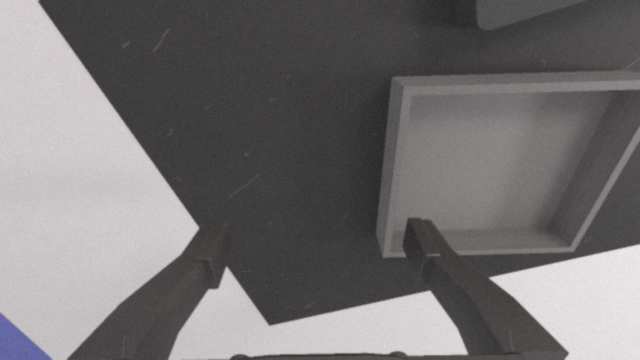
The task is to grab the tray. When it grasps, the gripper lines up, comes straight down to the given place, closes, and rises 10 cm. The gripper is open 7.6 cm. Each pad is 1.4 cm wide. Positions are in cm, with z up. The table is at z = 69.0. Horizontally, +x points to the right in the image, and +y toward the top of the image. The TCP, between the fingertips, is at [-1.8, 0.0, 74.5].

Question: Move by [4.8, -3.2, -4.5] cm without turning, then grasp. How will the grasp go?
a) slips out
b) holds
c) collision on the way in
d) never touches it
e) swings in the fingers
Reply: b
